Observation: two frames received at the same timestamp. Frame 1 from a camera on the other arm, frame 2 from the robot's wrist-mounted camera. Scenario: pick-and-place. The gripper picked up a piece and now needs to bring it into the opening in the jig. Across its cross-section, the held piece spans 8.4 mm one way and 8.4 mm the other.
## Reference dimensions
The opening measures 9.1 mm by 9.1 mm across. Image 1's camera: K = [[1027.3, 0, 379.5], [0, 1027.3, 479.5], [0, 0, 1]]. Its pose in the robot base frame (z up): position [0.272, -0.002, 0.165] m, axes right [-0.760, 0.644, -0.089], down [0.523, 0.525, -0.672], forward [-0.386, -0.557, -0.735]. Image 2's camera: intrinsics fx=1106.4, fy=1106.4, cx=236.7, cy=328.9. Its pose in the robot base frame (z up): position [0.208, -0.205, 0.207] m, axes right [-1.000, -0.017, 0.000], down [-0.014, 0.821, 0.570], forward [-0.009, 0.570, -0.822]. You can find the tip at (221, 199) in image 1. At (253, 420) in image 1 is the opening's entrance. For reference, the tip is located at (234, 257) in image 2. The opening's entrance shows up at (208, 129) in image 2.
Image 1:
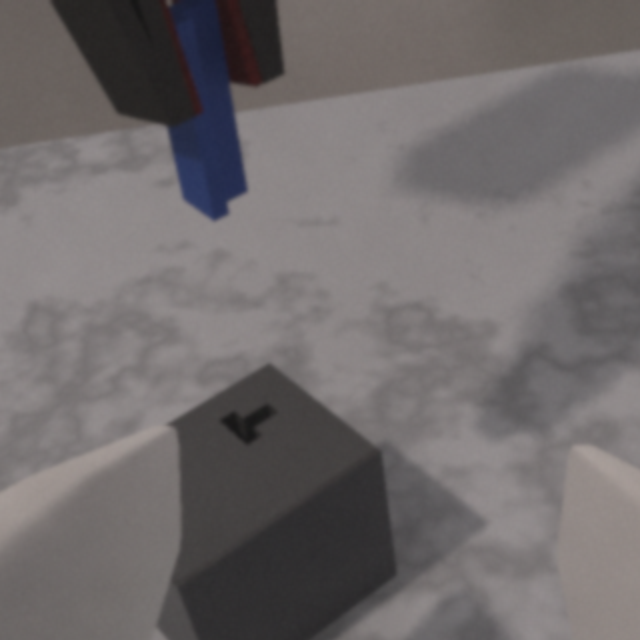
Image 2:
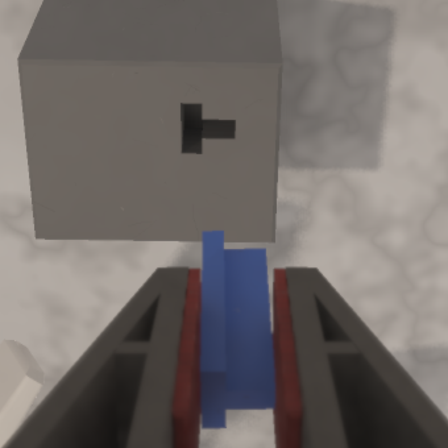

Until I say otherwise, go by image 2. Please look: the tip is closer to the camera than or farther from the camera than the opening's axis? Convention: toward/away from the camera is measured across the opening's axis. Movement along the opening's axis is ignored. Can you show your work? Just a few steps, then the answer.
Image 2: tip at (234, 257), opening at (208, 129)
Image 1: tip at (221, 199), opening at (253, 420)
Let g be the gap along the axis, d the offset away from image 2's camera, and s the offset to the right in image 2
s ≈ 4.4 mm
In image 2 it looks 16.7 mm out along the axis: 0.42 g + 0.91 d - 0.03 s = 16.7
In image 1 it looks 33.9 mm out along the axis: 0.73 g - 0.62 d + 0.29 s = 33.9
Solving: g = 43.4 mm, d = -1.5 mm
So: closer

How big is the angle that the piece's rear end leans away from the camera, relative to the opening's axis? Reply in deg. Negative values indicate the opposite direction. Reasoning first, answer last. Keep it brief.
If it were straight, the piece would be seen about 31° from end-on
It's seen about 33° from end-on
Its rear end leans 33 - 31 = 2° farther from the camera, so its tip points closer to the camera
So: 2
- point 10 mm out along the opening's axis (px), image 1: (242, 379)
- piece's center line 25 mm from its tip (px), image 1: (189, 38)
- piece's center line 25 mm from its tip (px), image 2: (237, 375)
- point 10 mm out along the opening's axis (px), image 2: (206, 155)
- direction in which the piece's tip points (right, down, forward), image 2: [-0.02, -0.60, 0.80]
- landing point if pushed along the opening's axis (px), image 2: (235, 122)
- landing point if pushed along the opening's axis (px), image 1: (268, 404)
